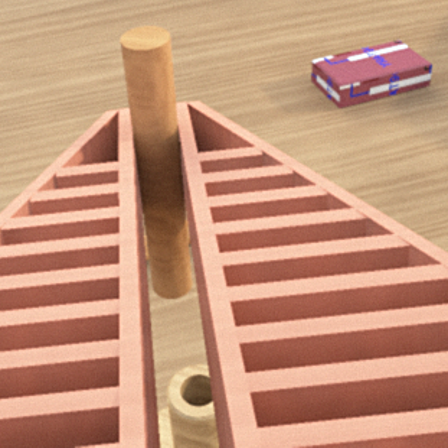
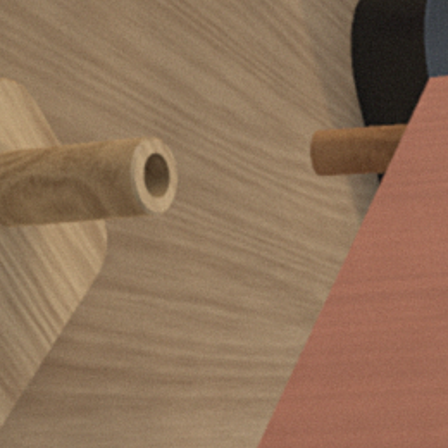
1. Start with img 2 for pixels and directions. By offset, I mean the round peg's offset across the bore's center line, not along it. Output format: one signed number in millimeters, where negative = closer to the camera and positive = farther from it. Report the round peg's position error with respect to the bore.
-2.2

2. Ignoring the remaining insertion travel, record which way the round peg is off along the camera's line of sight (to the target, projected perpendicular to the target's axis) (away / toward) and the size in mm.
Toward, 2.2 mm

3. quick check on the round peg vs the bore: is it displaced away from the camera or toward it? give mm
toward the camera, 2.2 mm

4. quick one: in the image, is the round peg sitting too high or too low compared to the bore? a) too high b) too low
a

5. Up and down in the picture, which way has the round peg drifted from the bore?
Up

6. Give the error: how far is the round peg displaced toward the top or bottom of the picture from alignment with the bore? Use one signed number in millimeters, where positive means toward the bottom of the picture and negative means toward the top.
-1.0 mm
